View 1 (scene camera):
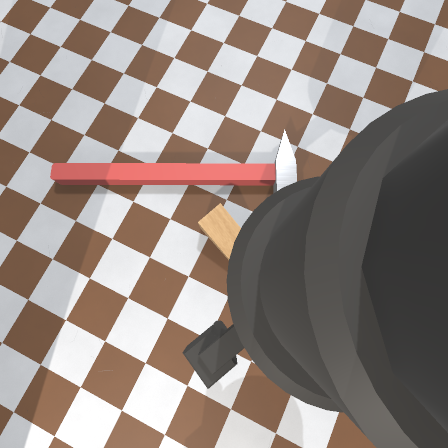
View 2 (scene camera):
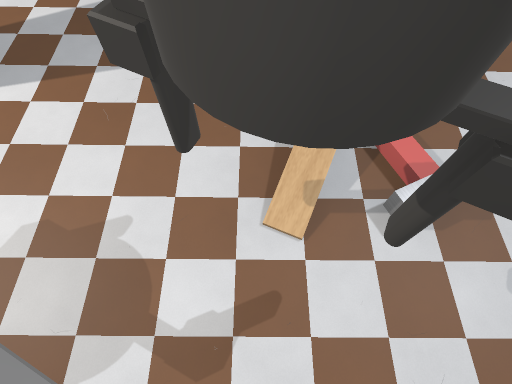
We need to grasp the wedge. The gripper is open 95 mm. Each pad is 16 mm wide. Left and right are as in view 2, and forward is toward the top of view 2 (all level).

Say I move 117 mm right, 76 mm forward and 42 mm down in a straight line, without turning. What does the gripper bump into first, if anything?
Nothing
